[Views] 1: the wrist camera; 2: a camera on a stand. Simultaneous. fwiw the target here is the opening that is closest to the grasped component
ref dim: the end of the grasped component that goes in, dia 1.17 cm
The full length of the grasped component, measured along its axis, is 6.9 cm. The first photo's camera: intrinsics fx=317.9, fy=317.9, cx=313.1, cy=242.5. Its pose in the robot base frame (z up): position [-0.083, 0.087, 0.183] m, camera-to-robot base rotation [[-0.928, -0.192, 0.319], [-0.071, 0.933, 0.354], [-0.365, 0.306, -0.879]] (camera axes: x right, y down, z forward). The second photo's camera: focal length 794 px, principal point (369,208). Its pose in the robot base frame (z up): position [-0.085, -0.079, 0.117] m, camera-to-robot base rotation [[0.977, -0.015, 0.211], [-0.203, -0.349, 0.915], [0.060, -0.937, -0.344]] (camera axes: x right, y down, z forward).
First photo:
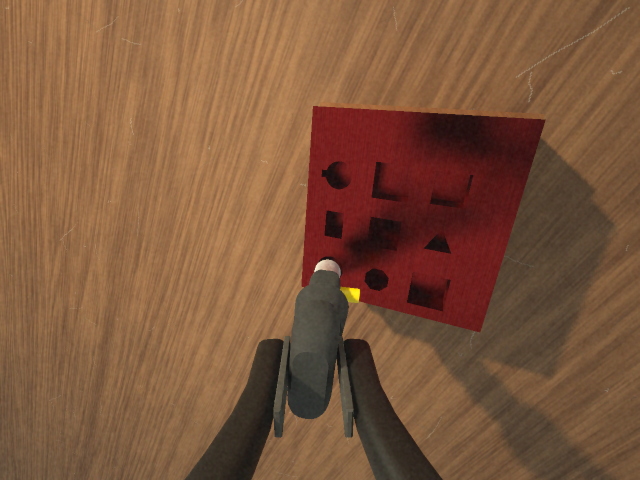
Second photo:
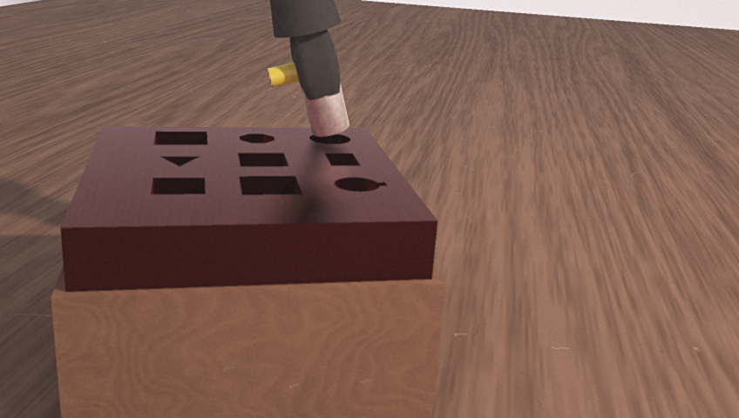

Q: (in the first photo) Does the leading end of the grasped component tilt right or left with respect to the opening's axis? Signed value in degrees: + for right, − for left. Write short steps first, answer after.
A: Leading end at (327,270)
50 mm back along its center line: (316,339)
If it were straight, that would be at (276,331)
The difference has a component of 38.7 px right
At about 2.99 px/mm, that's 38.7 / 2.99 = 12.9 mm
Its back end leans asin(12.9 / 50) = 15° that way, so its leading end points left
So: -15

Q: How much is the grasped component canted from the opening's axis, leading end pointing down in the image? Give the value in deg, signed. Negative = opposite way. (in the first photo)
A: -1

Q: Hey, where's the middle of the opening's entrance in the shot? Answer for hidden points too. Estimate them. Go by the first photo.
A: (329,269)

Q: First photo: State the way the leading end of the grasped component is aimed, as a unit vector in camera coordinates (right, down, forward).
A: [0.11, -0.34, 0.93]

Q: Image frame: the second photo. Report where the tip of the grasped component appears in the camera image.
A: (330,129)

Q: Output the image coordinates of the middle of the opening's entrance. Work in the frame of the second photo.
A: (330,138)

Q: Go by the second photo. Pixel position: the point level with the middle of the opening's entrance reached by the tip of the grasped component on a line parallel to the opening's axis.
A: (330,138)

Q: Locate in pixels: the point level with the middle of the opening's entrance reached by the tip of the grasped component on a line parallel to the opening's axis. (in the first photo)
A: (329,268)
